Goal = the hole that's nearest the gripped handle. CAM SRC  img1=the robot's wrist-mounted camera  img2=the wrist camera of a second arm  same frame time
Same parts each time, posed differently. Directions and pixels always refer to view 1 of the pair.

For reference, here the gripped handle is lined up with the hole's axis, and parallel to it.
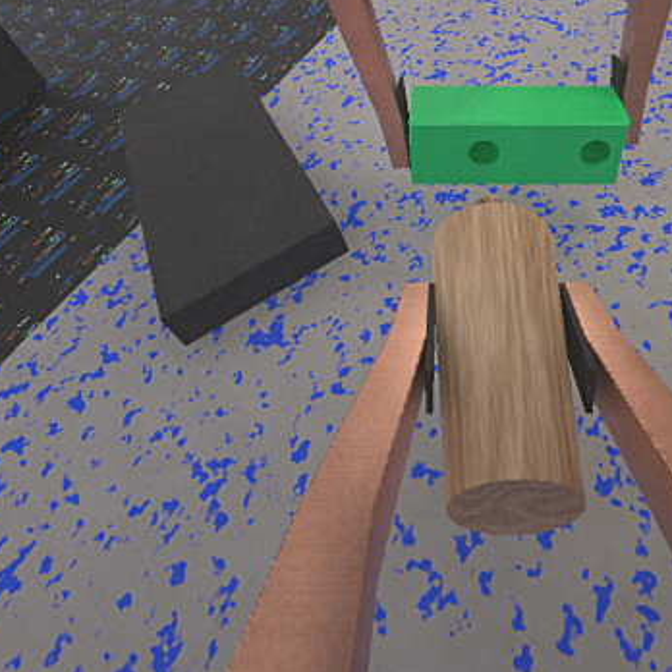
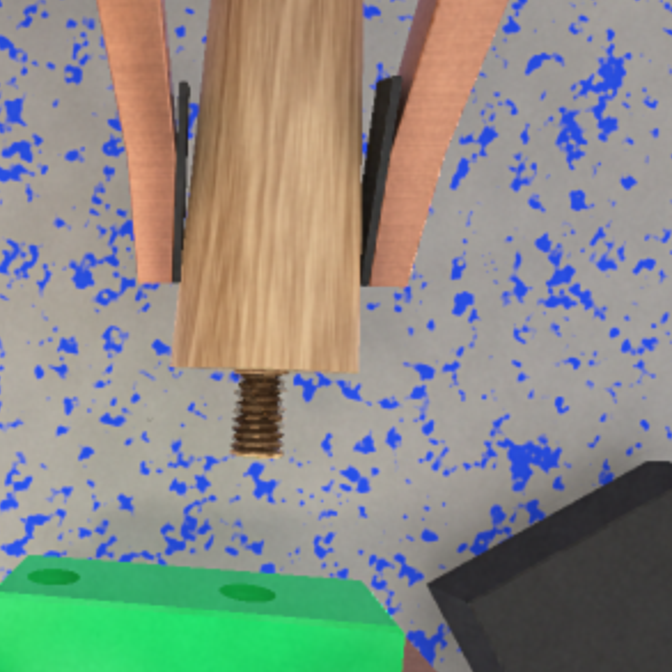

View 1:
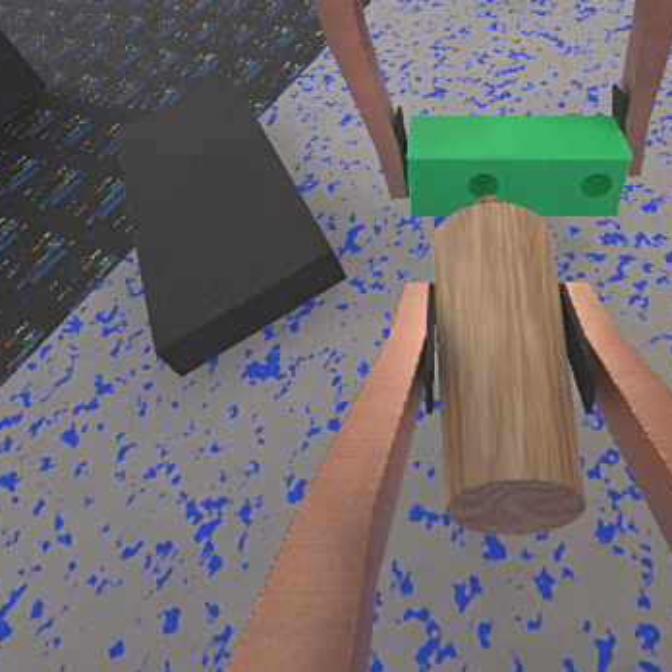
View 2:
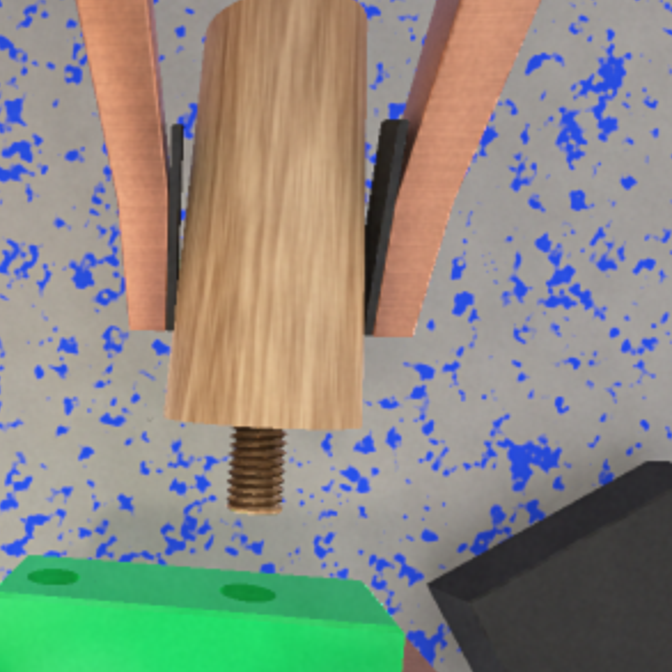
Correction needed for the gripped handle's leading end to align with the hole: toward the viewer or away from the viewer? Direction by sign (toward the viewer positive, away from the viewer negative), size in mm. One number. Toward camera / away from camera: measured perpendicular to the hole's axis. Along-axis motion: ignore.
-7

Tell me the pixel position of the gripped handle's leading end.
x=488, y=207

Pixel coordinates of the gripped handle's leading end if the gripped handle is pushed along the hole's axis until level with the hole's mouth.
x=485, y=169

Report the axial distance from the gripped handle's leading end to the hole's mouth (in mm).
17

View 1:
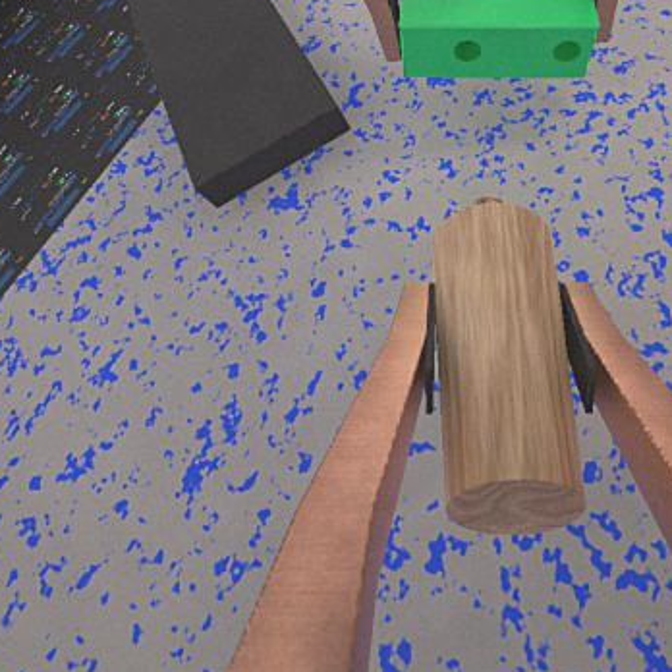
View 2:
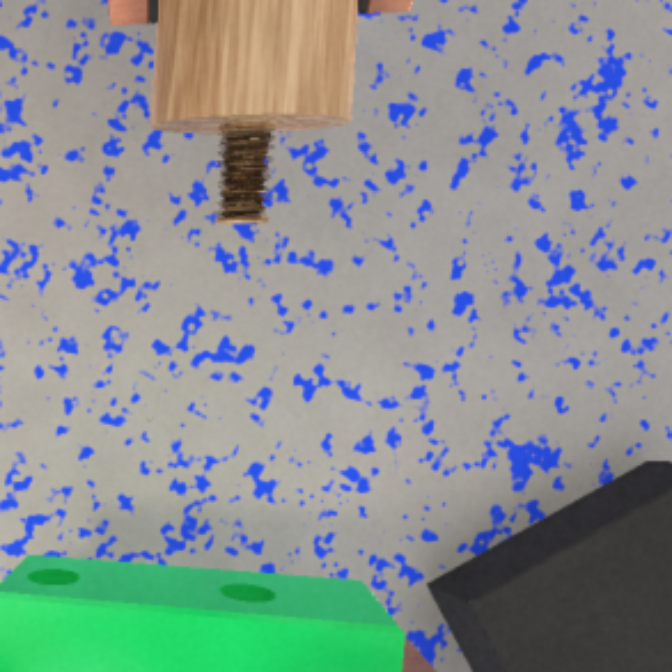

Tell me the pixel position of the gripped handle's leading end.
x=488, y=207

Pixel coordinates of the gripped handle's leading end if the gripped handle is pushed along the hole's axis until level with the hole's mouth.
x=481, y=50

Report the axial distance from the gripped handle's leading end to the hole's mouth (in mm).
68

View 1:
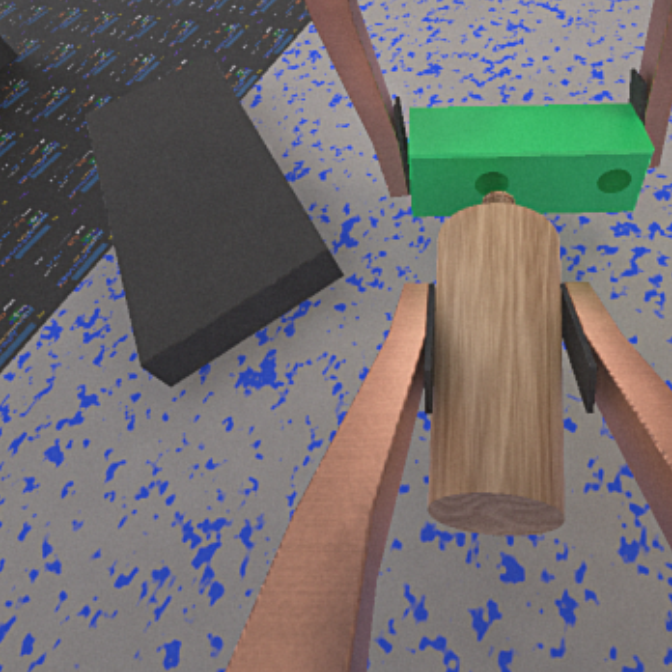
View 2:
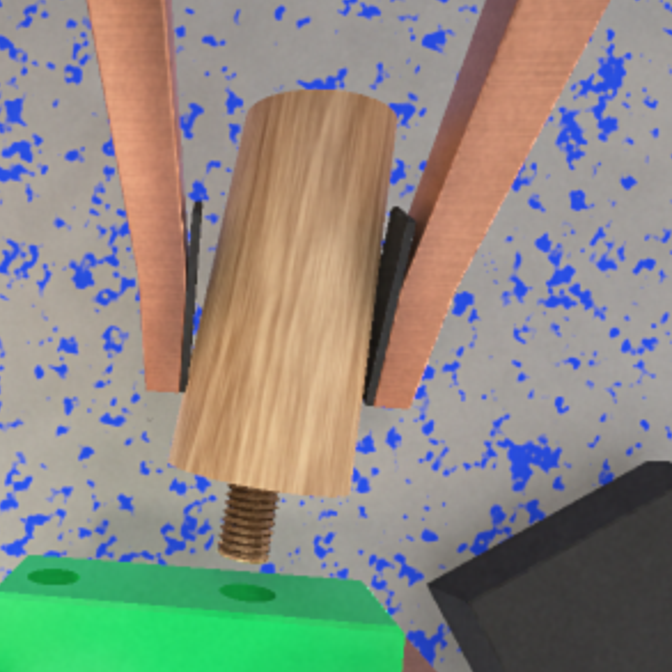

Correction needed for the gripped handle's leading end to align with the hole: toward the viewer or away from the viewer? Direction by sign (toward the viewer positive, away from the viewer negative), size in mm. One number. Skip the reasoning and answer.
+1

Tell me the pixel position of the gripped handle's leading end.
x=498, y=202

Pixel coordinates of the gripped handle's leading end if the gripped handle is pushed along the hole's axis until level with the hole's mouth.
x=496, y=185

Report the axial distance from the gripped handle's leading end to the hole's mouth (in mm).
7

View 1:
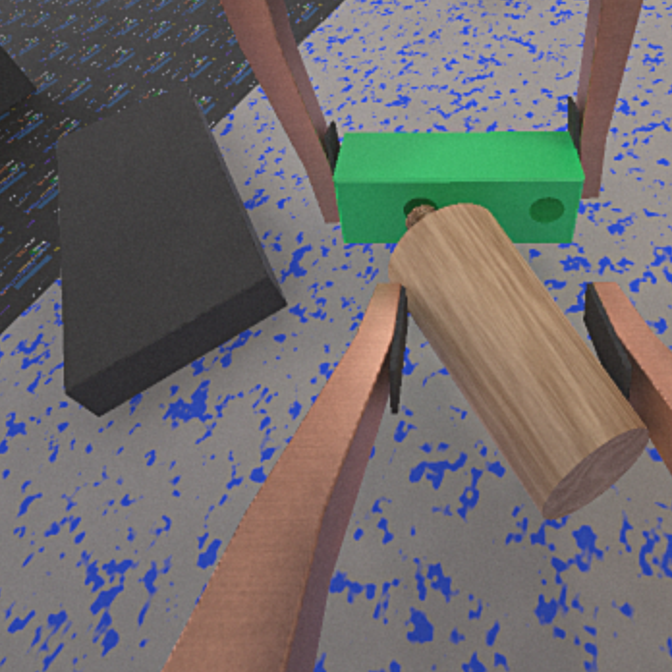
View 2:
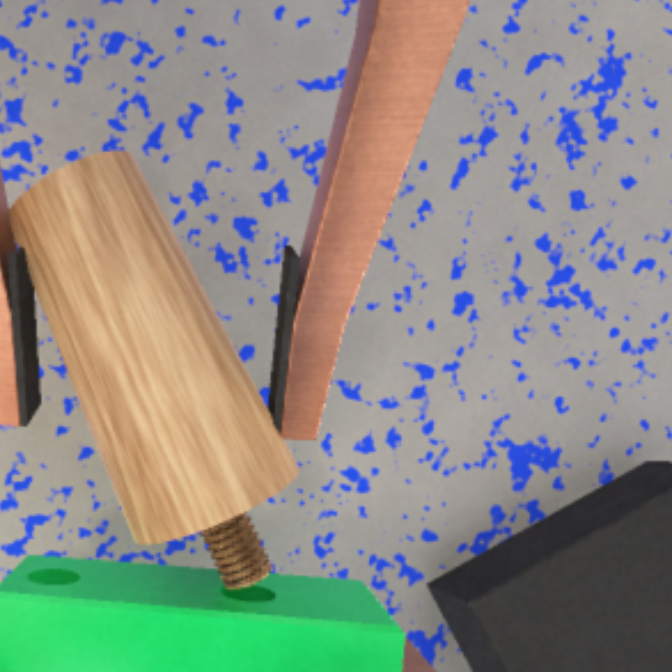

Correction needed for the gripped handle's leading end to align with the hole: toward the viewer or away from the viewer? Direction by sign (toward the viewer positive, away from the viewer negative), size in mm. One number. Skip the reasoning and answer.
0

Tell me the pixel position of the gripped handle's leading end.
x=420, y=218

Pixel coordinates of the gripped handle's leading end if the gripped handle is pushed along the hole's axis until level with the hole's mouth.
x=420, y=211

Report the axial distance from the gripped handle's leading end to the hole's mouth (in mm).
3

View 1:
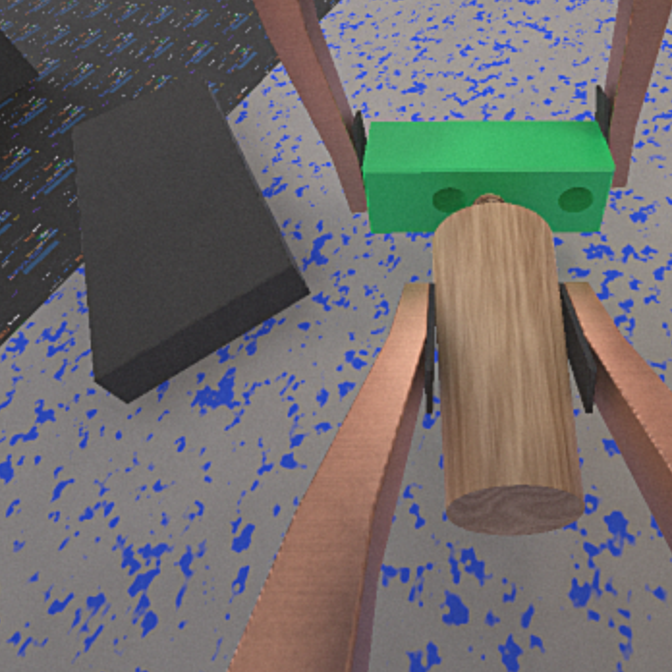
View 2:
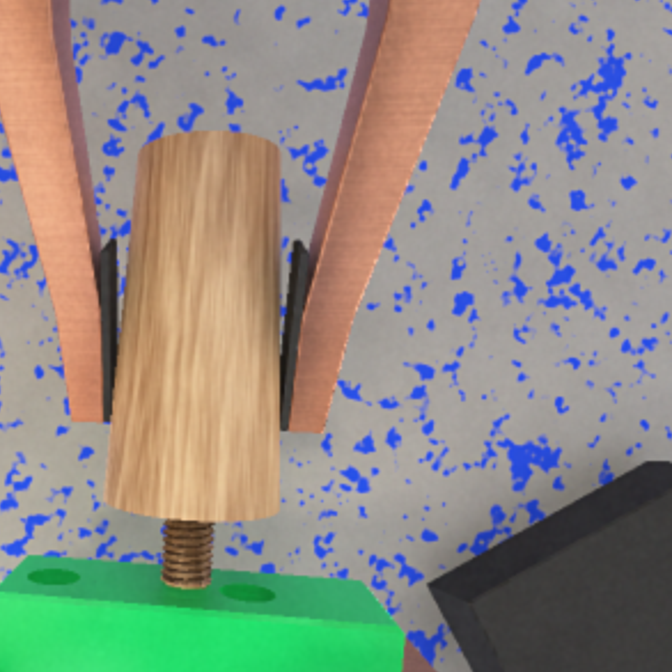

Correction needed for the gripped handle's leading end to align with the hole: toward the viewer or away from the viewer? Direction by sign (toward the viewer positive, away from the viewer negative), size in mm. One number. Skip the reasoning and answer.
+2

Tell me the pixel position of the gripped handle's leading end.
x=488, y=205

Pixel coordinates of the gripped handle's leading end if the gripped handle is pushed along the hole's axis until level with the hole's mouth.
x=488, y=203

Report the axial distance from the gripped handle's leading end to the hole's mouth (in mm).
1
